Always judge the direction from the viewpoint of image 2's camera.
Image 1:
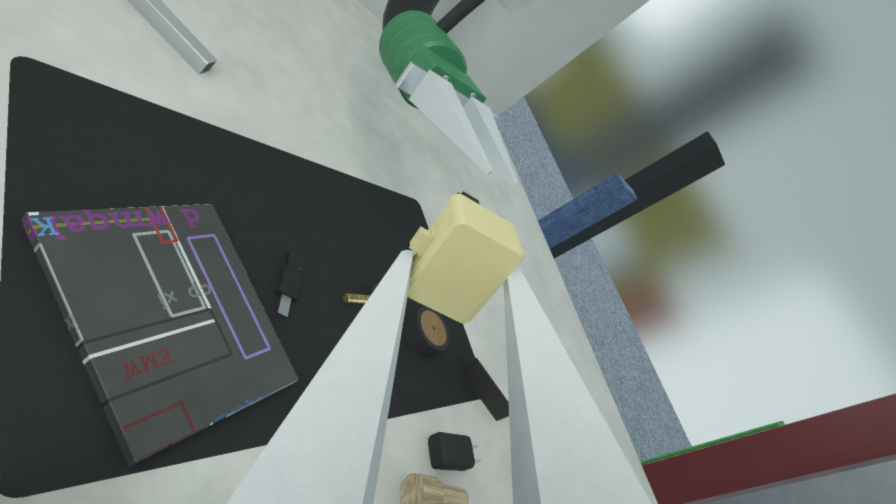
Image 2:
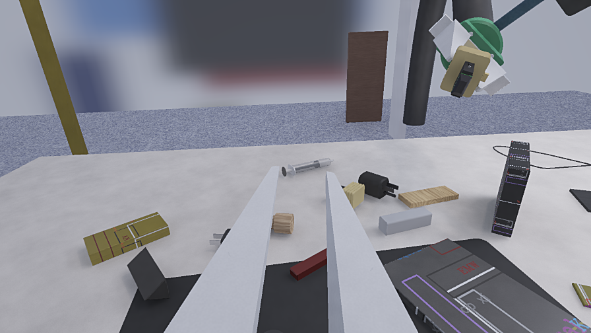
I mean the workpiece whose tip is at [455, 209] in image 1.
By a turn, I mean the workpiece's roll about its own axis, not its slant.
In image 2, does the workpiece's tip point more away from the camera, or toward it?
Toward

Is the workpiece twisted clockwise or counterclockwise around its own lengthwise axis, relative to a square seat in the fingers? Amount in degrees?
27 degrees counterclockwise

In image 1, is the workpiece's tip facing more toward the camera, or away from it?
Away
